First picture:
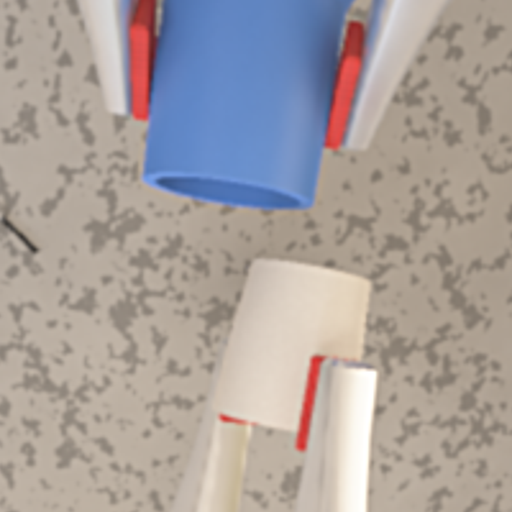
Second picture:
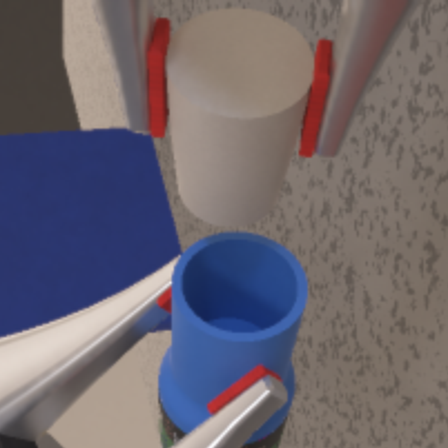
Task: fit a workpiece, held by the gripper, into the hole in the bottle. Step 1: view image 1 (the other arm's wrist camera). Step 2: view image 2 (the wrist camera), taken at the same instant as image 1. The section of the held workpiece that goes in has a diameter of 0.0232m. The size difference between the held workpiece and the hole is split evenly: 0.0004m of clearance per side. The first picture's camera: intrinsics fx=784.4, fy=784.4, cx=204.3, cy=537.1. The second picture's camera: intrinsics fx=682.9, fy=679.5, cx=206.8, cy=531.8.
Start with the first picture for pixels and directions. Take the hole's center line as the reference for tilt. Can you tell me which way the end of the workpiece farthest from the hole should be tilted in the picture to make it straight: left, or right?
Right

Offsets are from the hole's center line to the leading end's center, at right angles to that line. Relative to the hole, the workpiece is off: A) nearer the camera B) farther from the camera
B

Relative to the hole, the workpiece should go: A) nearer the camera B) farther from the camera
A

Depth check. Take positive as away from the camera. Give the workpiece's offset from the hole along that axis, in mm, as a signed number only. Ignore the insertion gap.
+3.9

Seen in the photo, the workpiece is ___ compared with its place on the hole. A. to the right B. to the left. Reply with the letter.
A
